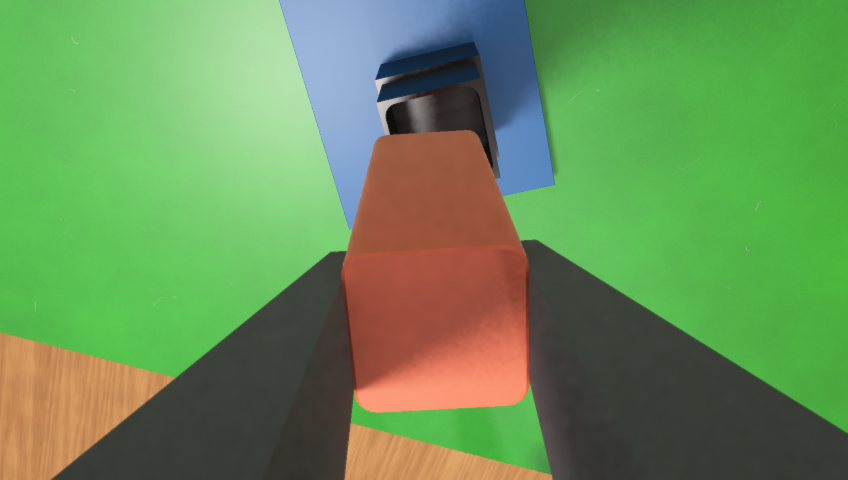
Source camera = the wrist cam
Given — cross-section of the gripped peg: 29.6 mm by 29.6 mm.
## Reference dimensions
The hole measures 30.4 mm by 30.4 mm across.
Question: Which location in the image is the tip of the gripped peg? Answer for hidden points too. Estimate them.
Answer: (429, 183)

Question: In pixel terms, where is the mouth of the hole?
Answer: (440, 141)

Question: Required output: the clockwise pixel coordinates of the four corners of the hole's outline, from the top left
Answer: (382, 106), (476, 83), (495, 174), (405, 194)

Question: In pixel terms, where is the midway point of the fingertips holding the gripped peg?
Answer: (435, 281)

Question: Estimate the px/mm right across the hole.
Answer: 3.1

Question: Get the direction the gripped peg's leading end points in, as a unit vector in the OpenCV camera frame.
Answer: [0.00, -0.36, 0.93]

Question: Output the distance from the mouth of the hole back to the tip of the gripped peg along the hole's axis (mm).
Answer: 30.7 mm

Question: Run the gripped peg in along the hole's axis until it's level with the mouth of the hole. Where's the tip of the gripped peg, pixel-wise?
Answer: (428, 151)

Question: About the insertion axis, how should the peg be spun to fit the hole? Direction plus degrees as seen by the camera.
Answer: CCW 9.9°

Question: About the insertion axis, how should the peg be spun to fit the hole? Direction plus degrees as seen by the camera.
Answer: CCW 9.9°

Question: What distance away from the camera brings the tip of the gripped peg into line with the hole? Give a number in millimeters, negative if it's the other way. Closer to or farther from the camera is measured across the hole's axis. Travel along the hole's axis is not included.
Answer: -3.5

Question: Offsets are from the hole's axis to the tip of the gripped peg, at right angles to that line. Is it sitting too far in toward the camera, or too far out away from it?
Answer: Too far out away from it

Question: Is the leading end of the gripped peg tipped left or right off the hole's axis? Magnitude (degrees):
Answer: Left, 1.0°

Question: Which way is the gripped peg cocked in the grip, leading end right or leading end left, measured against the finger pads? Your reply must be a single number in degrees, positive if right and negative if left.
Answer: 0.0

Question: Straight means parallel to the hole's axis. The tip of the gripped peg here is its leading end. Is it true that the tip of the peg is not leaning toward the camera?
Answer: Yes

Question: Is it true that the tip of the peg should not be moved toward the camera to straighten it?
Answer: No
